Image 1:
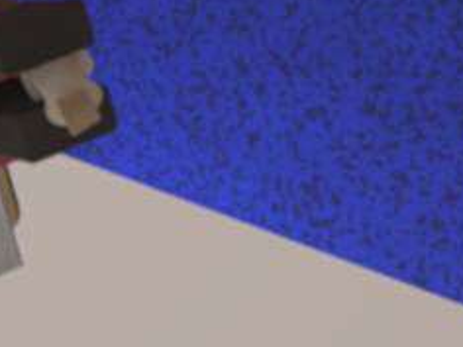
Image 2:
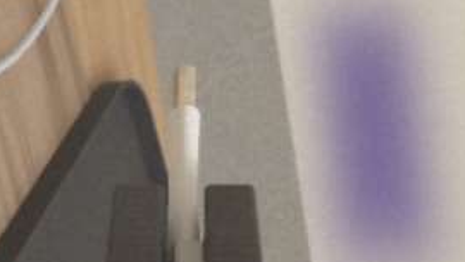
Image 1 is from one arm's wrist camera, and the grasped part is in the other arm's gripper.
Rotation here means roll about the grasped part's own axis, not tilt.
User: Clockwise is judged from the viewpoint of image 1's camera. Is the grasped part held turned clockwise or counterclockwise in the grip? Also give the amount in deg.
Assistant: 14 degrees counterclockwise
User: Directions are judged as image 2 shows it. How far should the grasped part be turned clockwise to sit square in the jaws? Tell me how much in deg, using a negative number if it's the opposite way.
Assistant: -14
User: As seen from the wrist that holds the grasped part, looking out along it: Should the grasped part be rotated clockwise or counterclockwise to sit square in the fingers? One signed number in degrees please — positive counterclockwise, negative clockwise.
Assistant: +14
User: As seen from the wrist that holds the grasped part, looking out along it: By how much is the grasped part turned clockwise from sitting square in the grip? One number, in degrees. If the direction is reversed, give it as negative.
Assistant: +14
